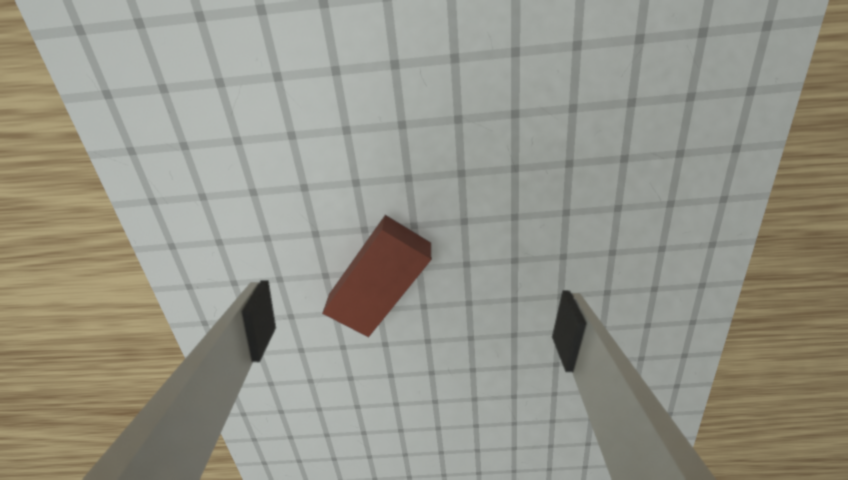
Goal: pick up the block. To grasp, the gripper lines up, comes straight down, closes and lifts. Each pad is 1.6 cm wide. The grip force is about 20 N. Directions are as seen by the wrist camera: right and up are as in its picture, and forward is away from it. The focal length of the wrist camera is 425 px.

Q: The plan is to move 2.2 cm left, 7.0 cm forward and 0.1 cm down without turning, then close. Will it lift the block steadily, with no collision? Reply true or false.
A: false

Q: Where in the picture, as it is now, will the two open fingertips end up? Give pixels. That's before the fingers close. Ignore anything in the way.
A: (281, 281) and (457, 287)

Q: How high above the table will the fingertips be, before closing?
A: 2.0 cm
